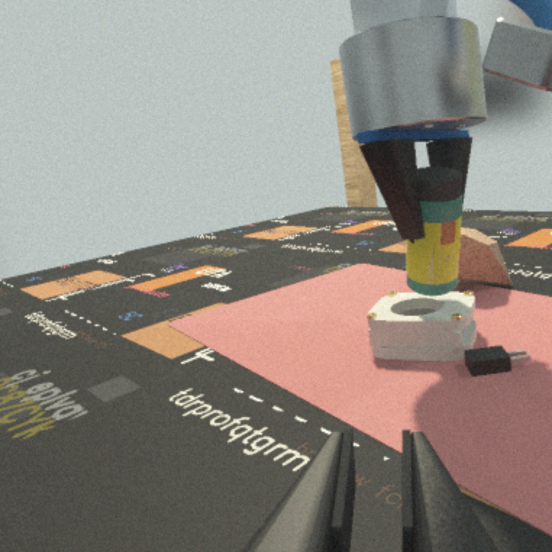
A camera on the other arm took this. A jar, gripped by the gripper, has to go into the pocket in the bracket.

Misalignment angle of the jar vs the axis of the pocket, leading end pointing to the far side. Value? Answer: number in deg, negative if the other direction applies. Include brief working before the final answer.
If it were straight, the jar would be seen about 73° from end-on
It's seen about 62° from end-on
Its back end leans 73 - 62 = 11° to the near side, so its leading end points to the far side
Final answer: +11

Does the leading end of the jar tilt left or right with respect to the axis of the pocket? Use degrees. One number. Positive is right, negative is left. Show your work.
Leading end at [431, 285]
50 mm back along its center line: [434, 212]
If it were straight, that would be at [425, 208]
The difference has a component of 7.9 px right
At about 1.63 px/mm, that's 7.9 / 1.63 = 4.8 mm
Its back end leans asin(4.8 / 50) = 6° that way, so its leading end points left
Final answer: -6

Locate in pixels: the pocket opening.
[416, 306]

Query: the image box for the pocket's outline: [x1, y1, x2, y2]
[390, 298, 442, 315]

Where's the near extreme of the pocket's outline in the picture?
[416, 315]

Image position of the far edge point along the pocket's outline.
[416, 298]

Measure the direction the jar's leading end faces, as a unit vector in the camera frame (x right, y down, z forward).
[0.00, 0.89, 0.45]

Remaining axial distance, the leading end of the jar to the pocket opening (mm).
12.2 mm

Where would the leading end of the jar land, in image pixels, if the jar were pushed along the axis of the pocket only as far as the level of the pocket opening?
[433, 302]

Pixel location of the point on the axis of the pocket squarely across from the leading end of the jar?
[414, 288]

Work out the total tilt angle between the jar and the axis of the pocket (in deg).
13 degrees
